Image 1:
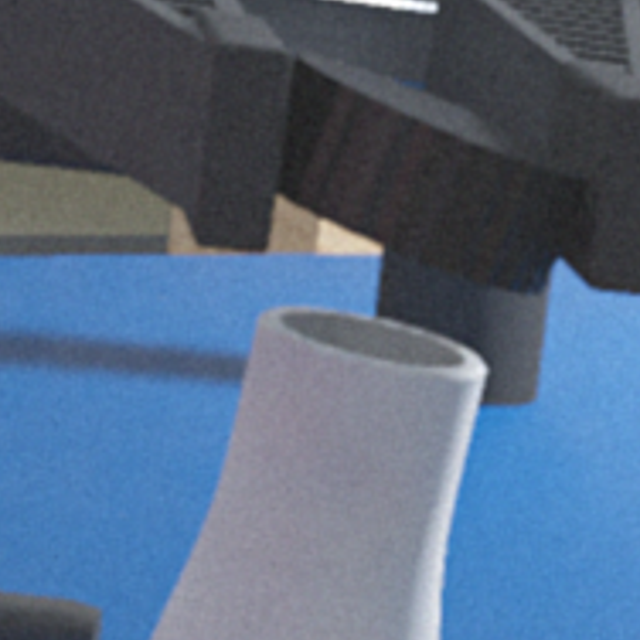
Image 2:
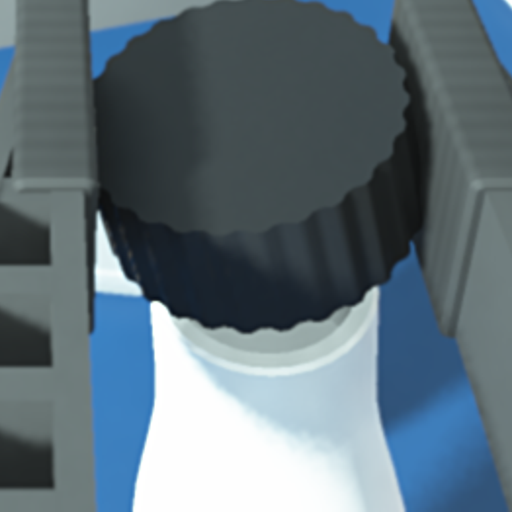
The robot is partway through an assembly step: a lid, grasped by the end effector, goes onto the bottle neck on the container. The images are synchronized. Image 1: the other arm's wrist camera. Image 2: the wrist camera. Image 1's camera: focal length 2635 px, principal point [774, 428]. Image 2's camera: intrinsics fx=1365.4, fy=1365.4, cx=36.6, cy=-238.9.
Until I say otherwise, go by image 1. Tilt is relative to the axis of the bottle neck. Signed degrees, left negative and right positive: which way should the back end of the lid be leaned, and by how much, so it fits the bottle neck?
-9°
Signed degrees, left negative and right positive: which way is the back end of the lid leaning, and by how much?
+9°
